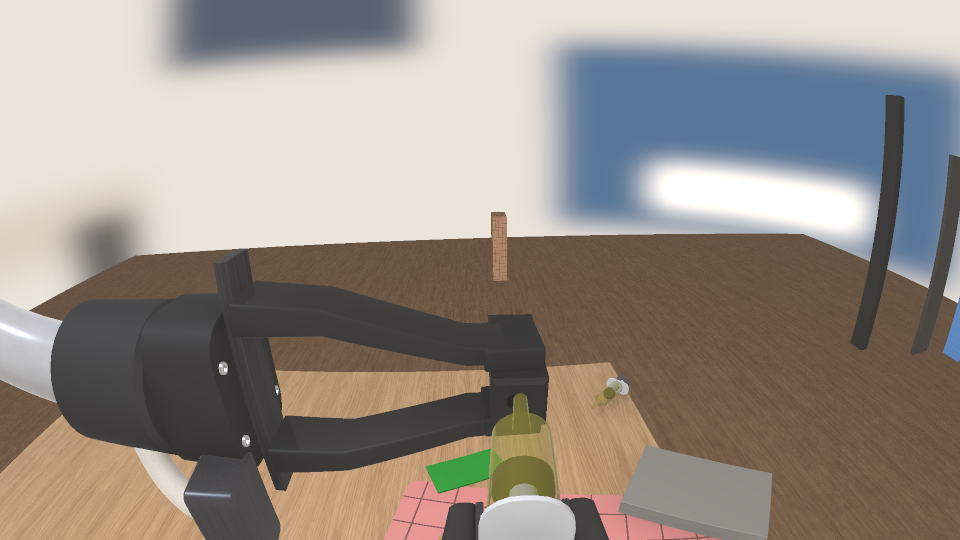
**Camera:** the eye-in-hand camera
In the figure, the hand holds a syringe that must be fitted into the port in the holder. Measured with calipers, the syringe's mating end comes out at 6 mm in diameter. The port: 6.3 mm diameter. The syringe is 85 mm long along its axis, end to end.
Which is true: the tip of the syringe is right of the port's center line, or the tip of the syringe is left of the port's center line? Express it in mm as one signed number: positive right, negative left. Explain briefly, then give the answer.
Leading end at (520, 399), port at (515, 401)
Gap along the axis ≈ 1.4 mm
Pushed straight in, it lands at (520, 396)
Its miss has a component of 5.5 px right
Scale that way ≈ 2.81 px/mm
Offset = 5.5 / 2.81 = 2.0 mm
Answer: 2.0
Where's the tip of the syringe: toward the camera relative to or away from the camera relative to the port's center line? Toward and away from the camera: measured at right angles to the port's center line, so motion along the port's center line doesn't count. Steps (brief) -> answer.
Leading end at (520, 399), port at (515, 401)
Gap along the axis ≈ 1.4 mm
Pushed straight in, it lands at (520, 396)
Its miss has a component of 4.1 px toward the camera
Scale that way ≈ 2.28 px/mm
Offset = 4.1 / 2.28 = 1.8 mm
Answer: Toward
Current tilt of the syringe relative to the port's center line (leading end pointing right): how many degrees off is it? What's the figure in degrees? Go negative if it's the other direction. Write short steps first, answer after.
Leading end at (520, 399)
50 mm back along its center line: (523, 497)
If it were straight, that would be at (535, 503)
The difference has a component of 10.6 px left
At about 3.9 px/mm, that's 10.6 / 3.9 = 2.7 mm
Its rear end leans asin(2.7 / 50) = 3° that way, so its leading end points right
Answer: 3
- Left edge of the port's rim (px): (506, 402)
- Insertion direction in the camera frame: [0.00, -0.30, 0.95]
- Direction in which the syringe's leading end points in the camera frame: [0.06, -0.25, 0.97]
